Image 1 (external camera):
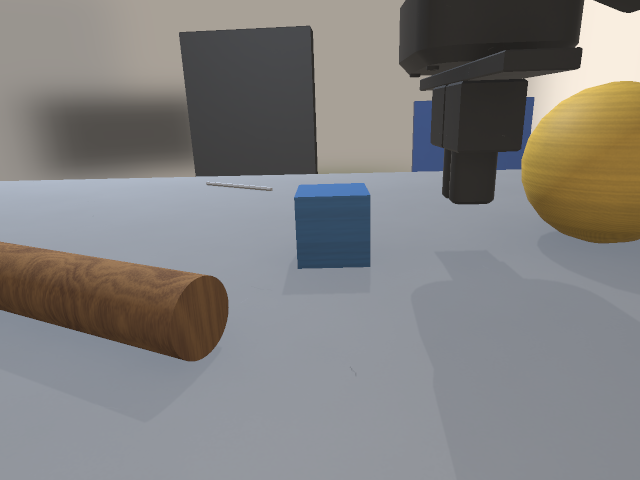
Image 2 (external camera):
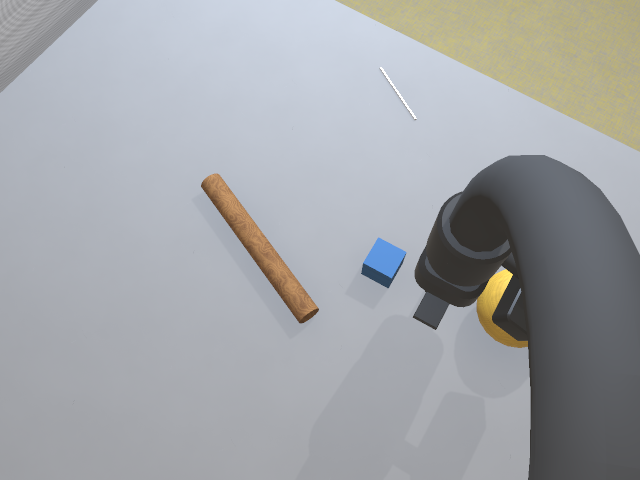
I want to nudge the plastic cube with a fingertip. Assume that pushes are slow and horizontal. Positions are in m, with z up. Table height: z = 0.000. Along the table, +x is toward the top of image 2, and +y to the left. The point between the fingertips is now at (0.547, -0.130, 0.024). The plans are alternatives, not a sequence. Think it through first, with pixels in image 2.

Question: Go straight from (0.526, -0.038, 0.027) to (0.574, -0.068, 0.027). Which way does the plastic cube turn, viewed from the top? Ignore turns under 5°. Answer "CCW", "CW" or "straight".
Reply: Center of mass: (383, 263)
Path: (348, 305) to (378, 259)
Looking along the push, its line passes 0.005 m left of the center of mass.
Pushing on the left turns it clockwise.
Answer: CW

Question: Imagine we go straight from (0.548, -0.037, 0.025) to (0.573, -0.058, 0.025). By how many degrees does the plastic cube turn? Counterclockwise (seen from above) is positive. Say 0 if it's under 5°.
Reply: Center of mass: (383, 263)
Path: (346, 284) to (367, 261)
Looking along the push, its line passes 0.012 m left of the center of mass.
Pushing on the left turns it clockwise.
Answer: -30

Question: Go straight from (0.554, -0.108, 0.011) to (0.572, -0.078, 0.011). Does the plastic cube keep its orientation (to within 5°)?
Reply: Center of mass: (383, 263)
Path: (417, 283) to (387, 267)
The line of the push goes through the center of mass.
That leaves almost no lever to turn it.
Answer: Yes

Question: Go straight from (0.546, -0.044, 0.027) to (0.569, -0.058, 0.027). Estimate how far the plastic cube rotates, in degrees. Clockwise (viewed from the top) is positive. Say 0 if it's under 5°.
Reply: Center of mass: (383, 263)
Path: (354, 286) to (367, 263)
Looking along the push, its line passes 0.012 m left of the center of mass.
Pushing on the left turns it clockwise.
Answer: 23
